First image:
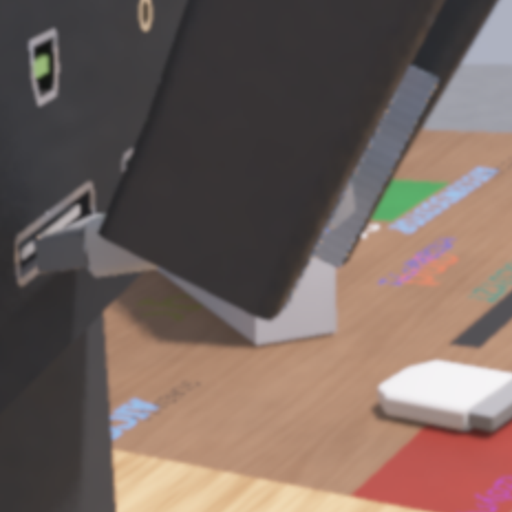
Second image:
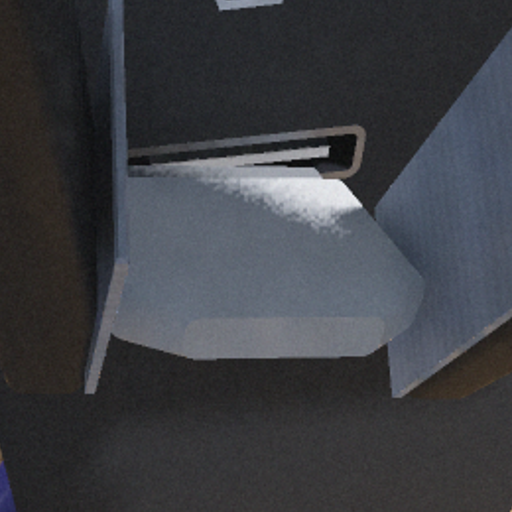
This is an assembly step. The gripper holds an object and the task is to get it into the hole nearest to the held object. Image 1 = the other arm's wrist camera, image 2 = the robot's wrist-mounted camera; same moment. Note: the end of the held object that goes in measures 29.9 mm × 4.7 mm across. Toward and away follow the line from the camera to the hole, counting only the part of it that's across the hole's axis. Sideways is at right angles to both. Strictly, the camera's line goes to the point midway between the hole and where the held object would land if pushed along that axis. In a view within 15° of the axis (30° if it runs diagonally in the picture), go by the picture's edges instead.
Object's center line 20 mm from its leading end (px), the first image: [207, 222]
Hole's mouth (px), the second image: [239, 163]
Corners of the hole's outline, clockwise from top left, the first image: [17, 243], [90, 187], [92, 220], [20, 279]
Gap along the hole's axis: 3.6 mm
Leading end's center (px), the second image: [202, 183]
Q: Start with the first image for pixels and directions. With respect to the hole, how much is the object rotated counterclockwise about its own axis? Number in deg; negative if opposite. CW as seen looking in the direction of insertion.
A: -9
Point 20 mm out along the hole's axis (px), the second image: [265, 254]
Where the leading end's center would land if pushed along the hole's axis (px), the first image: [43, 242]
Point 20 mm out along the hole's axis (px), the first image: [192, 234]
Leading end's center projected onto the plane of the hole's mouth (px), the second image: [199, 168]
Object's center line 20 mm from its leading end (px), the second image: [239, 253]
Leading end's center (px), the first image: [67, 243]
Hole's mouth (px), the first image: [56, 231]
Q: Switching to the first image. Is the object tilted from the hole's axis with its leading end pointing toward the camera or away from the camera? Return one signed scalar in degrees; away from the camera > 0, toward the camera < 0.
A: -2
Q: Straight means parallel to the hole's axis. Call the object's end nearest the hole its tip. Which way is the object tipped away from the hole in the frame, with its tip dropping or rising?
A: dropping
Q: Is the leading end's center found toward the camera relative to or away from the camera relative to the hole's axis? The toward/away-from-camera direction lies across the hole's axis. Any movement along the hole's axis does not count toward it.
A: Toward
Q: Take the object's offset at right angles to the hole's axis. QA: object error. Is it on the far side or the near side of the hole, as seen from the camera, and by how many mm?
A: Near side, 5.2 mm
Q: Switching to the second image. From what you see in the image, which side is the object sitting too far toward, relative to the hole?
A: The left
